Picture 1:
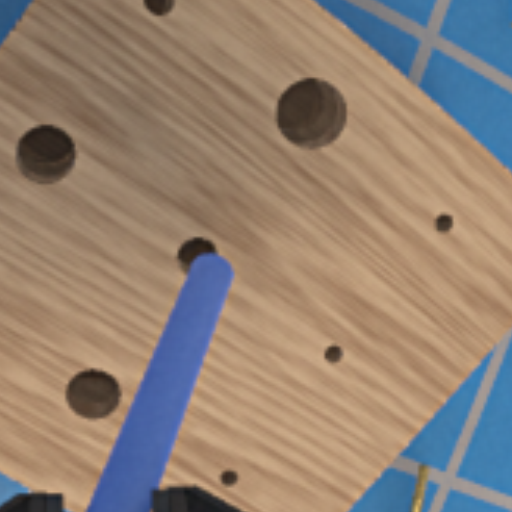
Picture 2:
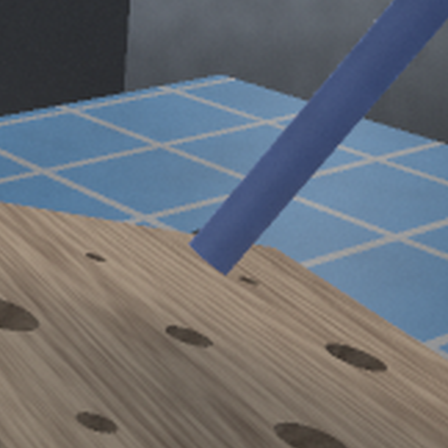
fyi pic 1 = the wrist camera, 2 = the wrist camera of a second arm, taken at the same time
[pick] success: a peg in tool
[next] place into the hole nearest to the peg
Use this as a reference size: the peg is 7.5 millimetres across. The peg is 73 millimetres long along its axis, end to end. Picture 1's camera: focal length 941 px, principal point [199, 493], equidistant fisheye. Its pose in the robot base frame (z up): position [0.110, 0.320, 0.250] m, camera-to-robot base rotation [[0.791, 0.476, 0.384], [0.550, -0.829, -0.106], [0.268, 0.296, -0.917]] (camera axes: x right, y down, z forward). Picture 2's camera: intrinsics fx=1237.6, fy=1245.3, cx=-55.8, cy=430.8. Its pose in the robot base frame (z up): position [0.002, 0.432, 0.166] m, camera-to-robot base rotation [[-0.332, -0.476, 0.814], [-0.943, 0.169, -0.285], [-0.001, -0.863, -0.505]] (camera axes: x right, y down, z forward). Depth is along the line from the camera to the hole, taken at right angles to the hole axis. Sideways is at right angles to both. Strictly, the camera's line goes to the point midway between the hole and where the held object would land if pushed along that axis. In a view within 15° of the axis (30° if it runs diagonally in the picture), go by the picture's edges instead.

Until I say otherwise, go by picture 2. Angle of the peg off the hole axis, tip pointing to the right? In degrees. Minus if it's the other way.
-21
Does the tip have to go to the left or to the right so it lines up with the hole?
Right
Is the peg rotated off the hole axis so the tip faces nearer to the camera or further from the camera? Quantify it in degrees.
Nearer, 7°
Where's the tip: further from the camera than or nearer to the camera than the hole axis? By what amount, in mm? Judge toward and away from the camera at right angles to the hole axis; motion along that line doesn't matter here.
Nearer, 1 mm
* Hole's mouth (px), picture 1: [197, 257]
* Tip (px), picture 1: [212, 272]
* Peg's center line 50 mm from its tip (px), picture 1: [138, 460]
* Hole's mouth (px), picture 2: [188, 336]
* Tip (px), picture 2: [207, 259]
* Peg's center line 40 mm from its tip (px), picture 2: [395, 38]
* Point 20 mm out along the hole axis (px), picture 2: [233, 214]
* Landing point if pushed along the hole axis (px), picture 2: [180, 334]
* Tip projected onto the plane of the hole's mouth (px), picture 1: [203, 252]
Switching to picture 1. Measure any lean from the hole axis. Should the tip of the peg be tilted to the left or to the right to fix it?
The tip should be tilted to the left.
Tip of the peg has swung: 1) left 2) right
2
